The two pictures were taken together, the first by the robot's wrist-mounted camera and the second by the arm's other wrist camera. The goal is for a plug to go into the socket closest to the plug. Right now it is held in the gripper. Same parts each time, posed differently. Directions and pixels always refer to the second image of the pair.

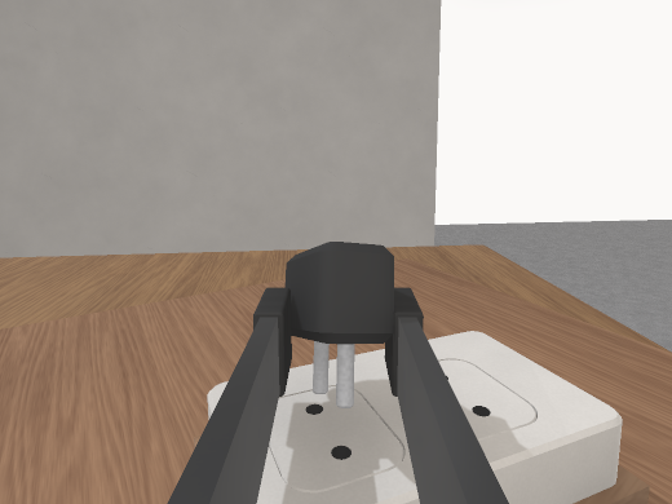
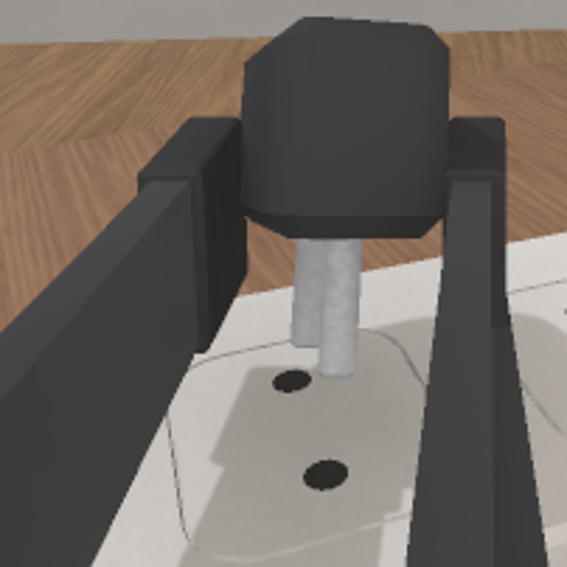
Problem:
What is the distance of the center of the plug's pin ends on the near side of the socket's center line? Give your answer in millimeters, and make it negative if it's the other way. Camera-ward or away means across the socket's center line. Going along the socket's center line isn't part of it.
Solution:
-2.7
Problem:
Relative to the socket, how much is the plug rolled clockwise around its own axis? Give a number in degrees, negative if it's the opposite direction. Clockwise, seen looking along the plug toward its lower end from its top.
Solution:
2.3
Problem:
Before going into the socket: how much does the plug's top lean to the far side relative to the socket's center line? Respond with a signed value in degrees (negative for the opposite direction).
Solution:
21.0
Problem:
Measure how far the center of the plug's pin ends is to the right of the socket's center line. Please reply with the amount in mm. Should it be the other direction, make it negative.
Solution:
1.8
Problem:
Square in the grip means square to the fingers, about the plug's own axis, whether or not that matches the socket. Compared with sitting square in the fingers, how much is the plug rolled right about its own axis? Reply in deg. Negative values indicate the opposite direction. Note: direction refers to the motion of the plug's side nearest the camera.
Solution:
20.8
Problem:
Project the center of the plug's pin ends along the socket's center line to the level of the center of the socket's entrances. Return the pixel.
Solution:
(322, 408)

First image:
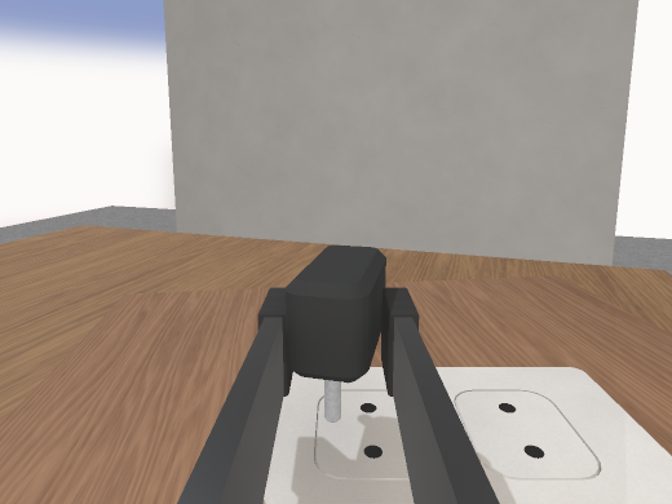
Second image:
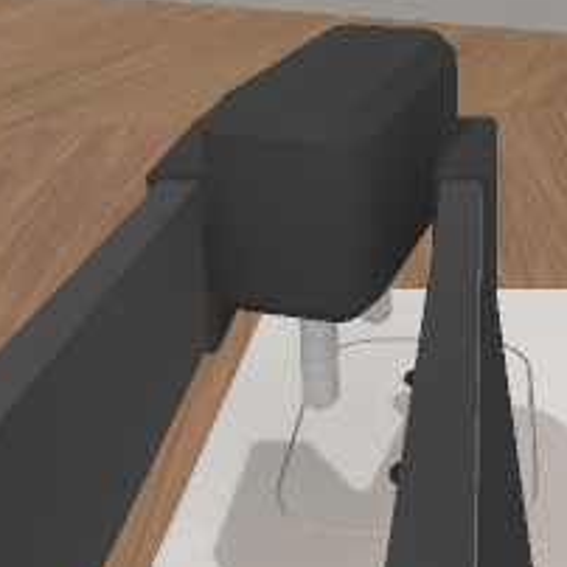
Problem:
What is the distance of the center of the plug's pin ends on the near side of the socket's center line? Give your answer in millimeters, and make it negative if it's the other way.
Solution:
-1.7
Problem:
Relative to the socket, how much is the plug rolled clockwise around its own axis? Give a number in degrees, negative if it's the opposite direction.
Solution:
13.0
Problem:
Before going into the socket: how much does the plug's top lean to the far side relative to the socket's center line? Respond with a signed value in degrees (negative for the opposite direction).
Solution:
0.0
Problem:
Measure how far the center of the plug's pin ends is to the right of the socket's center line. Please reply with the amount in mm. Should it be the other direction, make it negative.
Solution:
-8.2
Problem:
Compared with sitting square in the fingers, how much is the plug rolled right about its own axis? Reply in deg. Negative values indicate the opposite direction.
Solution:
-13.0
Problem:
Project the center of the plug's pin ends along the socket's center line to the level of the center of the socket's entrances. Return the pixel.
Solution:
(351, 418)

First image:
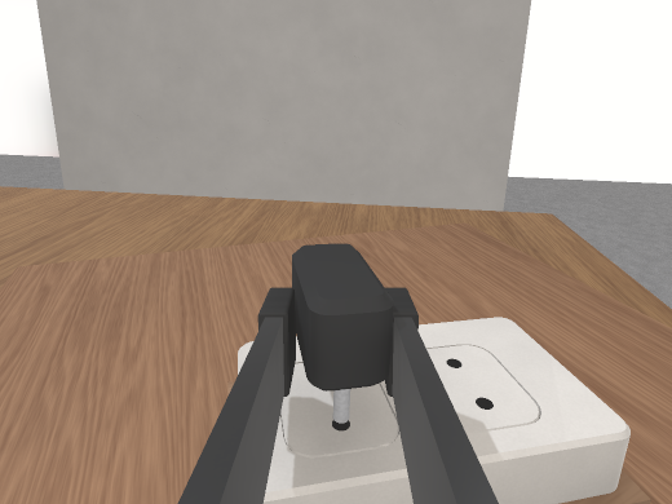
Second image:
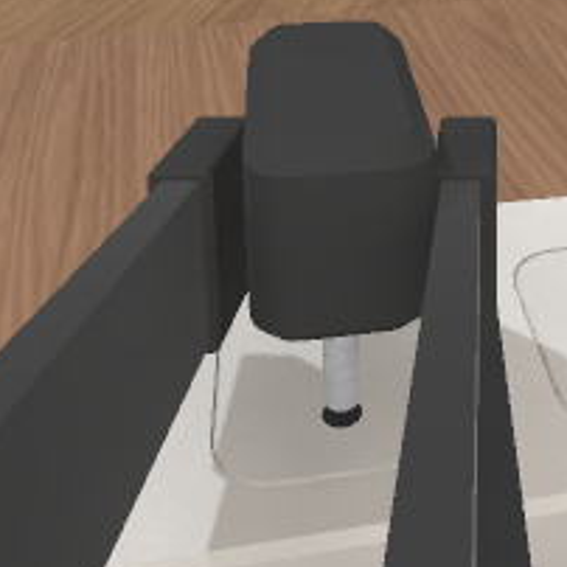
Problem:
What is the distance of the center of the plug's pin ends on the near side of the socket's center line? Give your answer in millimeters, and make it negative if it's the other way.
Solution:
-0.2
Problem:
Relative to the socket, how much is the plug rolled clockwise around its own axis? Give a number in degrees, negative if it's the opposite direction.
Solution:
0.0
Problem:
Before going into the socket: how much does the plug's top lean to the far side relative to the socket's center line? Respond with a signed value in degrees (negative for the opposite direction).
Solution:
0.6
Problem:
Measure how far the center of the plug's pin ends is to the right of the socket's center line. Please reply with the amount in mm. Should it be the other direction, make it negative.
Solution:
0.0
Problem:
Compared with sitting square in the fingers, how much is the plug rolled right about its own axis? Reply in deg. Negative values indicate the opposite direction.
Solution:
12.5
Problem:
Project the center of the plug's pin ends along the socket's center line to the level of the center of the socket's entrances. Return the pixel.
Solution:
(337, 359)

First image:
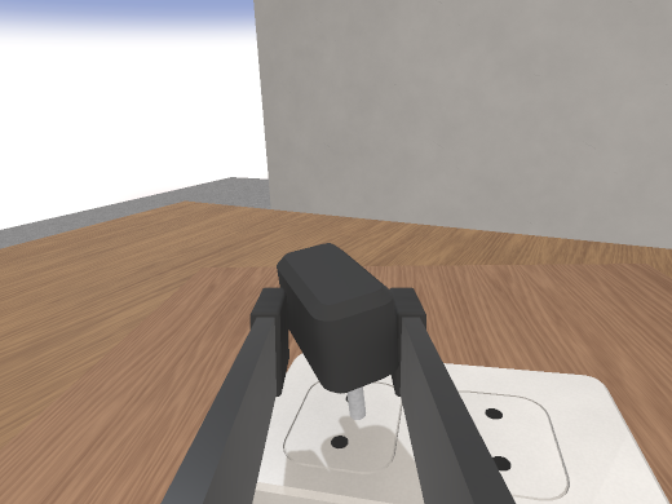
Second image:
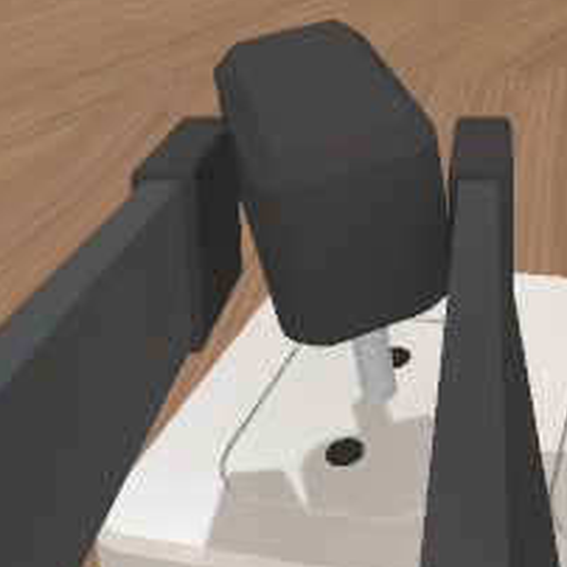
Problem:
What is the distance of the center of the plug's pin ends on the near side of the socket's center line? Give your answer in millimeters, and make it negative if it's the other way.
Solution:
1.8
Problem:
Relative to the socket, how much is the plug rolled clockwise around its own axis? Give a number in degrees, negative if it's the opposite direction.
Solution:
-35.5
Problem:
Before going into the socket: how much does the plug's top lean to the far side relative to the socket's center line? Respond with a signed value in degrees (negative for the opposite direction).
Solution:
-3.9
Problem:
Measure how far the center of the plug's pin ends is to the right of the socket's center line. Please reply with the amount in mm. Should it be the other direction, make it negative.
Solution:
-0.7
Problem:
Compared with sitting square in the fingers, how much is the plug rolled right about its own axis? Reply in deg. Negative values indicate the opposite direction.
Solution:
22.5
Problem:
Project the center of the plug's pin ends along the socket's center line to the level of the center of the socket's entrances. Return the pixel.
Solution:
(366, 411)
